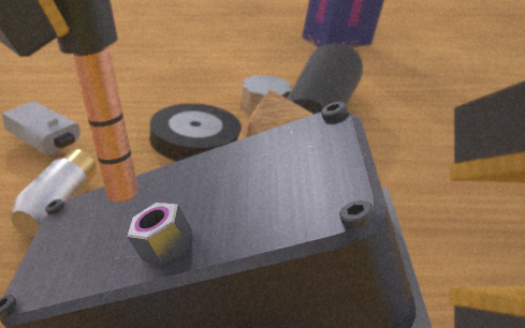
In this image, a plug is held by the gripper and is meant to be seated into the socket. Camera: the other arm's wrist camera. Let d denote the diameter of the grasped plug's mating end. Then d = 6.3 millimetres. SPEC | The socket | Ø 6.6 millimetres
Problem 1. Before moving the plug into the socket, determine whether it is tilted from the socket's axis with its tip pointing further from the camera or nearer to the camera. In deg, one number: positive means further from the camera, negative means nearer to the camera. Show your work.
If it were straight, the plug would be seen about 64° from end-on
It's seen about 59° from end-on
Its tail end leans 64 - 59 = 5° nearer to the camera, so its tip points further from the camera
Answer: 5
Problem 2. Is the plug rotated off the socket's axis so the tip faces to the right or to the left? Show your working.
Tip at (123, 196)
30 mm back along its center line: (88, 43)
If it were straight, that would be at (40, 59)
The difference has a component of 49.4 px to the right
At about 5.99 px/mm, that's 49.4 / 5.99 = 8.2 mm
Its tail end leans asin(8.2 / 30) = 16° that way, so its tip points to the left
Answer: Left
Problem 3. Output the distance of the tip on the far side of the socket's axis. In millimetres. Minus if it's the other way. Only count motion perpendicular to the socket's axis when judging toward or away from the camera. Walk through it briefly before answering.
Tip at (123, 196), socket at (151, 219)
Gap along the axis ≈ 14.3 mm
Pushed straight in, it lands at (155, 248)
Its miss has a component of 27.1 px nearer to the camera
Scale that way ≈ 2.33 px/mm
Offset = 27.1 / 2.33 = 11.6 mm
Answer: -11.6
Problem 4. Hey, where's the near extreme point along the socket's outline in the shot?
(155, 225)
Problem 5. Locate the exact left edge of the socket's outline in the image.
(139, 226)
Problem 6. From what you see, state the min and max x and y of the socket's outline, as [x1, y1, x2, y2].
[138, 209, 164, 228]
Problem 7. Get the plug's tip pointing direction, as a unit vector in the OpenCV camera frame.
[0.17, 0.80, 0.57]
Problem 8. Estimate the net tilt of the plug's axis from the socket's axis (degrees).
17
